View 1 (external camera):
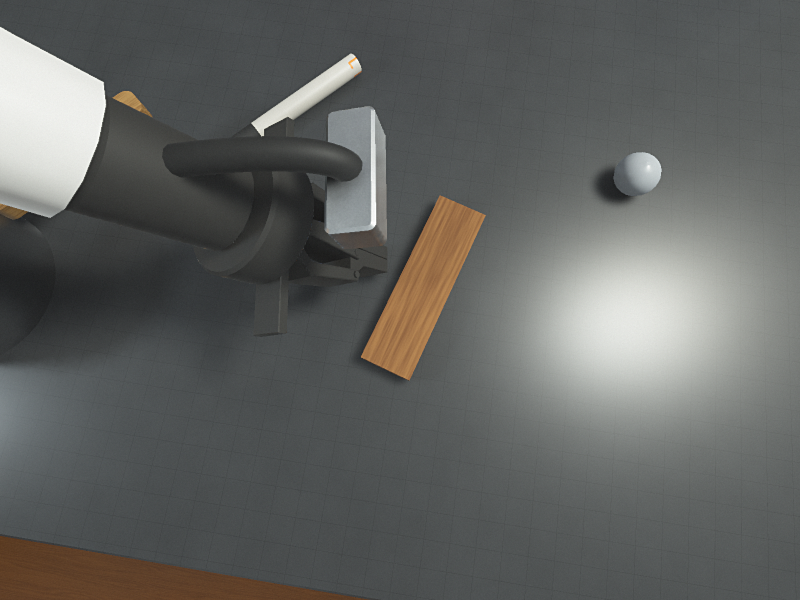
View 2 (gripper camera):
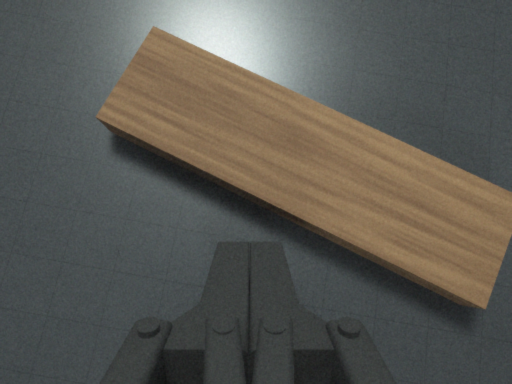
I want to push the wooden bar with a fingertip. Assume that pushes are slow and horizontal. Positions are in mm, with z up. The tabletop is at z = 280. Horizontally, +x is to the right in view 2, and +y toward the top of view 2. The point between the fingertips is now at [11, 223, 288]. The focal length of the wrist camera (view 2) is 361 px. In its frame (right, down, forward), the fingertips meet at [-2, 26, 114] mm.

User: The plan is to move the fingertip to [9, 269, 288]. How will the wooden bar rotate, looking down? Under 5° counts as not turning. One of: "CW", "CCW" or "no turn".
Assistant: CW
